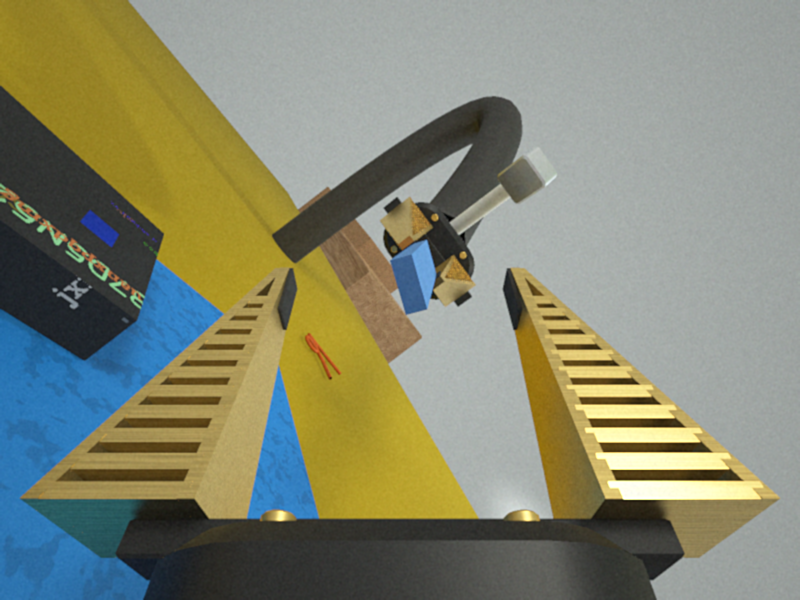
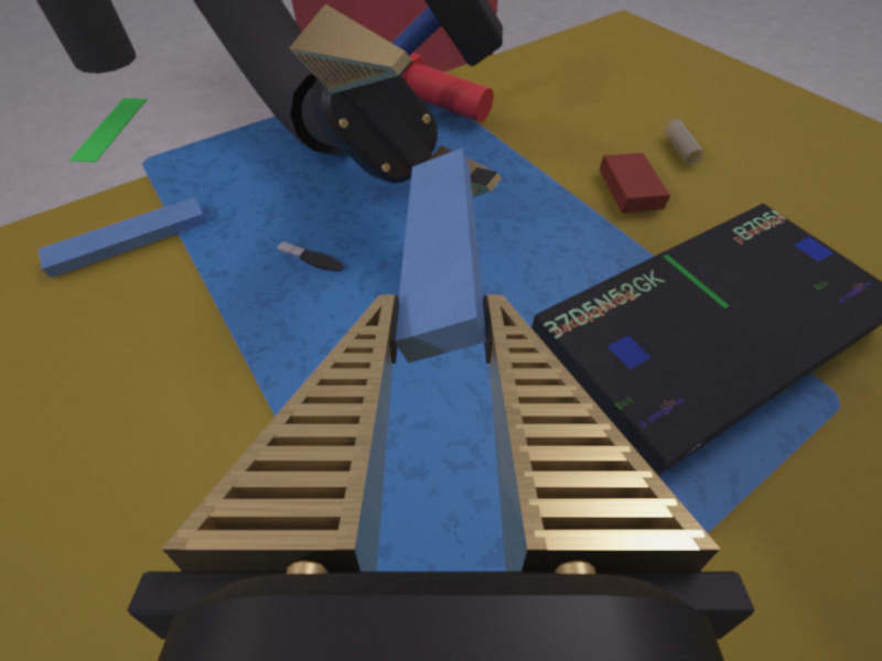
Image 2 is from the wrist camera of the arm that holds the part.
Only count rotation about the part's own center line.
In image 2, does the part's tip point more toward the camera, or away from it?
away
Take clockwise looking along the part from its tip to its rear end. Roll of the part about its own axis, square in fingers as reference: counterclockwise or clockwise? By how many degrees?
21.5° clockwise
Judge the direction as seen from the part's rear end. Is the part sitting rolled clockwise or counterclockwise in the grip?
counterclockwise
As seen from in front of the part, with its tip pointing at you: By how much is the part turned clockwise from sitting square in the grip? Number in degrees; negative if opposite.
21.5
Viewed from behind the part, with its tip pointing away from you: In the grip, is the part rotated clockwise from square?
no
